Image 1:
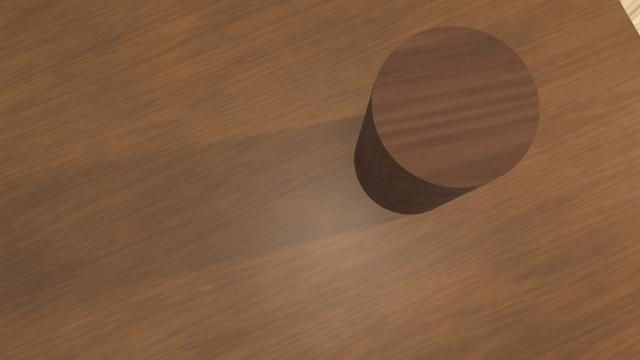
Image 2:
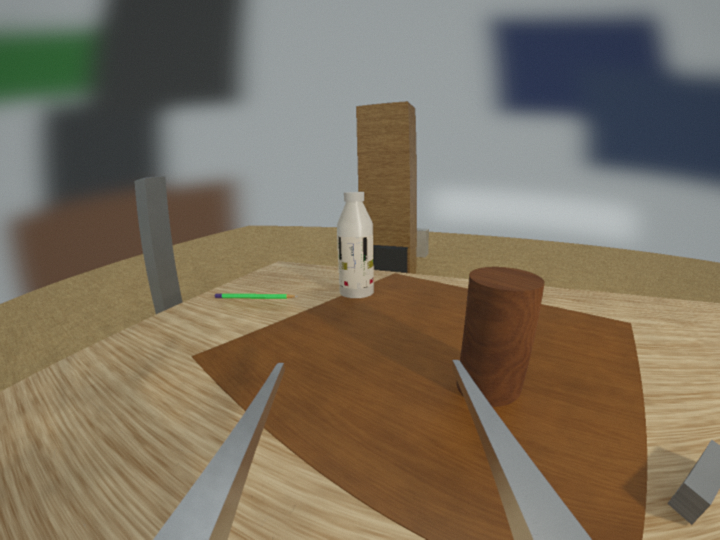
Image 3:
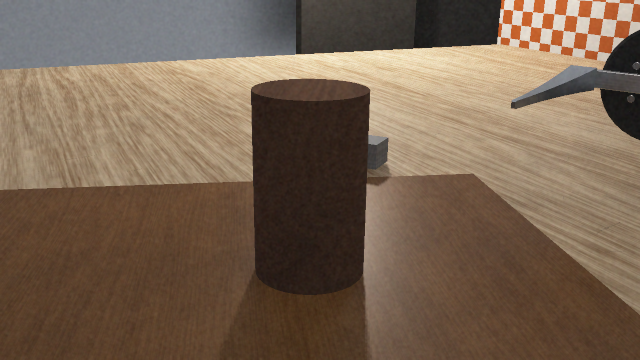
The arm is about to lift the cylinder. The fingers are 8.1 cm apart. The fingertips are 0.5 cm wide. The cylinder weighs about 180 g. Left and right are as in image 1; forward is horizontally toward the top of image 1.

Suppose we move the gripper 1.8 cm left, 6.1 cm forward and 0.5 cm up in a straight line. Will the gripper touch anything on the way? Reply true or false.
false
